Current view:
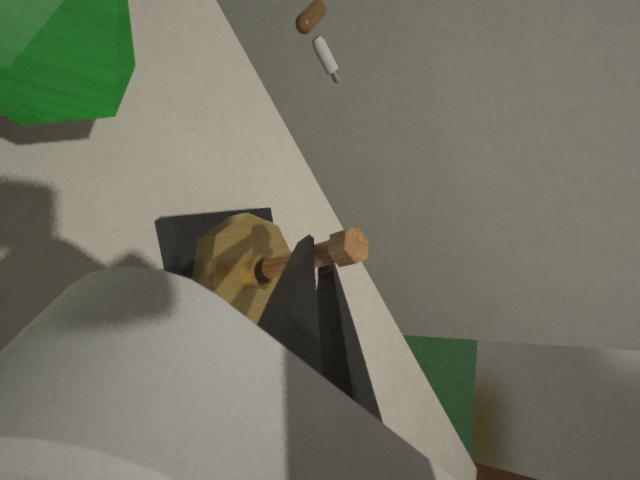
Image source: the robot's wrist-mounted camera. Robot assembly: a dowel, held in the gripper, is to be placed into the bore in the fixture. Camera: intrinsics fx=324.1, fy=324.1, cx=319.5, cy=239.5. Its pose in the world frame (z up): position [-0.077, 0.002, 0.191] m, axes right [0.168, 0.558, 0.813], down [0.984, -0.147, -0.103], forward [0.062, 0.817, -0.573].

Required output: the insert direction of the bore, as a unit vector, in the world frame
[0.00, 0.00, -1.00]
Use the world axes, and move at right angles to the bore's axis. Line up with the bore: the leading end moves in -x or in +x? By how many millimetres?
+x, 1.3 mm
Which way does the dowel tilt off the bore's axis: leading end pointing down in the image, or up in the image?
Down
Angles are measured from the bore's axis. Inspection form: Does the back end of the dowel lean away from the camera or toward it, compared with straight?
The back end leans 11° toward the camera.
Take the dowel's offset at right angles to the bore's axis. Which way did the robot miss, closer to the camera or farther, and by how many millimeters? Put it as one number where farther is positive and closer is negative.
+1.9 mm
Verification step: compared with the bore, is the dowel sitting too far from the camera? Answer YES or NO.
YES
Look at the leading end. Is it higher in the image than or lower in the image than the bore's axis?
Higher
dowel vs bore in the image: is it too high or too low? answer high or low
high
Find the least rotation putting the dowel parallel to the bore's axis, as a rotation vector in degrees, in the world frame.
[-9, 8, 0]
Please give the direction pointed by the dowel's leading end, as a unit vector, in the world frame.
[0.15, 0.16, -0.98]
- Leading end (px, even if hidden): [269, 268]
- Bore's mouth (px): [264, 271]
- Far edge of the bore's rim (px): [273, 271]
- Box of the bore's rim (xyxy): [255, 259, 273, 284]
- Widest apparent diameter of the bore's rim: 25 px
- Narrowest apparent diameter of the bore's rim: 18 px
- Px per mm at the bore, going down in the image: 1.6
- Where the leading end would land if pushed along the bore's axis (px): [266, 269]
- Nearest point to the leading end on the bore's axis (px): [267, 271]
